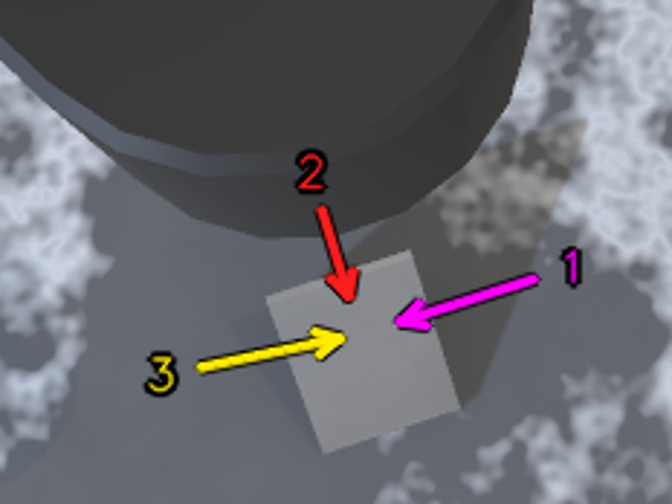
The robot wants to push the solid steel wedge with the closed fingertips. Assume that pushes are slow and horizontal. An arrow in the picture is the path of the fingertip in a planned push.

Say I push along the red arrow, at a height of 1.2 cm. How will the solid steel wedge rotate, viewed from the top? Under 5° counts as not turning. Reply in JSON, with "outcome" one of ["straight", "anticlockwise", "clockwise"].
{"outcome": "straight"}
